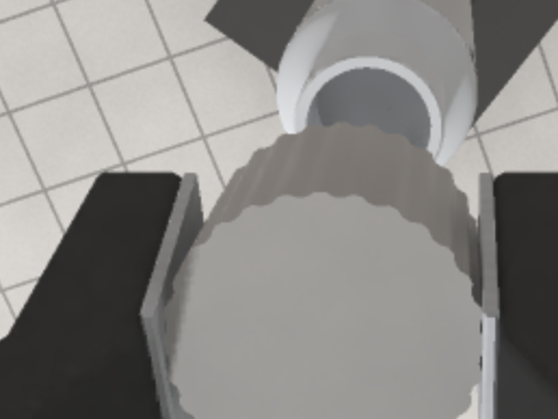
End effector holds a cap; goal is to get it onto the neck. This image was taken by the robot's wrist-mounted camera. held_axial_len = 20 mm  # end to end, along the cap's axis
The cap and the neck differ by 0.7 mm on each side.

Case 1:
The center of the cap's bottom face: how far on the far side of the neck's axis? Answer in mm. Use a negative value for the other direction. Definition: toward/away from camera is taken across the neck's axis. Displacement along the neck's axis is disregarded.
0
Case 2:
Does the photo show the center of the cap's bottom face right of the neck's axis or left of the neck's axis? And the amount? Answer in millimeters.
Right, 1 mm
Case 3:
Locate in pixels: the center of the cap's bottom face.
[344, 251]
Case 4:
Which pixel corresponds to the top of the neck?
[368, 127]
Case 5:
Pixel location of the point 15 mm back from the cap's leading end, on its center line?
[329, 319]
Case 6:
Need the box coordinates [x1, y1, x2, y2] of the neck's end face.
[295, 56, 441, 196]
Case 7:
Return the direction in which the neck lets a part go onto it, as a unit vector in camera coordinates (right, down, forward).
[0.00, -0.26, 0.97]
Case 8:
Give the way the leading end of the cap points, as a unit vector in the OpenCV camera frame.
[0.00, -0.26, 0.97]
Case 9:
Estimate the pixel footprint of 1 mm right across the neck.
7.6
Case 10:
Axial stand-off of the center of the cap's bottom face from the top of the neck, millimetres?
42 mm
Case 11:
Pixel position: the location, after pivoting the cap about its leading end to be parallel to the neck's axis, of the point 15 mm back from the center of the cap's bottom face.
[329, 319]
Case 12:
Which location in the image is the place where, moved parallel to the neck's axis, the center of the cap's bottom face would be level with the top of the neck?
[372, 127]
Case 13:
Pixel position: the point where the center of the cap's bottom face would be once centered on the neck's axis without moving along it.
[338, 251]
